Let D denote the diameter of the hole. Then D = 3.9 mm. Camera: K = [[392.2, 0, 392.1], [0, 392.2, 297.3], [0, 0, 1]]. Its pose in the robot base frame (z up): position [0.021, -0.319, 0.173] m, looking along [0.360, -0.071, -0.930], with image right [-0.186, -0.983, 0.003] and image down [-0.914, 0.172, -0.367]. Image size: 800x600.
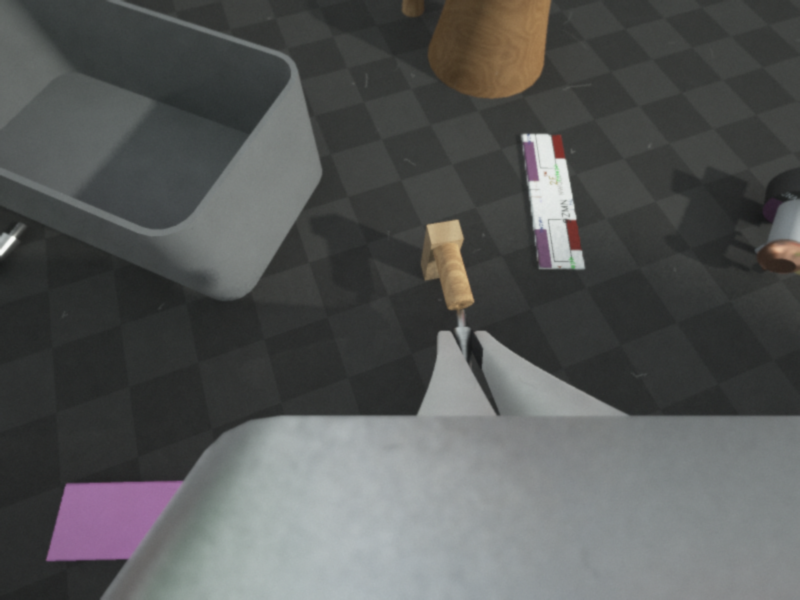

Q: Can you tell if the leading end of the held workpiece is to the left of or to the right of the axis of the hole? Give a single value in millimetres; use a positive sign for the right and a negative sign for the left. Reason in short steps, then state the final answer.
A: Tip at [460, 310], hole at [460, 305]
Gap along the axis ≈ 1.3 mm
Pushed straight in, it lands at [459, 307]
Its miss has a component of 1.7 px to the left
Scale that way ≈ 2.55 px/mm
Offset = 1.7 / 2.55 = 0.7 mm
Answer: -0.7

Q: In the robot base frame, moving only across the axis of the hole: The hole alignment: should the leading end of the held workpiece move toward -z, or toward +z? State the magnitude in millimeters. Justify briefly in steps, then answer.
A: Move to the right ≈ 0.7 mm, along [0.00, -0.97, 0.24]
Move away from the viewer ≈ -2.8 mm, along [0.00, -0.24, -0.97]
z: 0.7 × 0.24 + -2.8 × -0.97 = 2.9 mm
Answer: 2.9 mm +z

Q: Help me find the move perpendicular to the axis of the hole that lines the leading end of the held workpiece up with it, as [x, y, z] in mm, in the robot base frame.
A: [0.0, 0.0, 2.8]

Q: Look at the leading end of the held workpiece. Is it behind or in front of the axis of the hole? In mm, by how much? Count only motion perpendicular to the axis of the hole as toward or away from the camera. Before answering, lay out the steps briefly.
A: Tip at [460, 310], hole at [460, 305]
Gap along the axis ≈ 1.3 mm
Pushed straight in, it lands at [459, 307]
Its miss has a component of 2.1 px away from the viewer
Scale that way ≈ 0.77 px/mm
Offset = 2.1 / 0.77 = 2.7 mm
Answer: 2.7 mm behind

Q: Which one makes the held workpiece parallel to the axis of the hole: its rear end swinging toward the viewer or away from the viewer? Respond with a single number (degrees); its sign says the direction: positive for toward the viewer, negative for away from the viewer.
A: -4

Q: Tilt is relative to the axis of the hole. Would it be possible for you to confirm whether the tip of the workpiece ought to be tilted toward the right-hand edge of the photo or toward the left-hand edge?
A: It ought to be tilted toward the left-hand edge.

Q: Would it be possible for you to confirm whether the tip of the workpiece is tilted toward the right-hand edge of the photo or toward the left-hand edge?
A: It is tilted toward the right-hand edge.

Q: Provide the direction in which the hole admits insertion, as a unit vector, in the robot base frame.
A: [1.00, 0.00, 0.00]
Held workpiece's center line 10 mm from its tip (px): [462, 334]
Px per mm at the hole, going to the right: 2.6
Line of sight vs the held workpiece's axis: 69°
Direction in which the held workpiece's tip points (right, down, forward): [0.00, -0.92, 0.39]
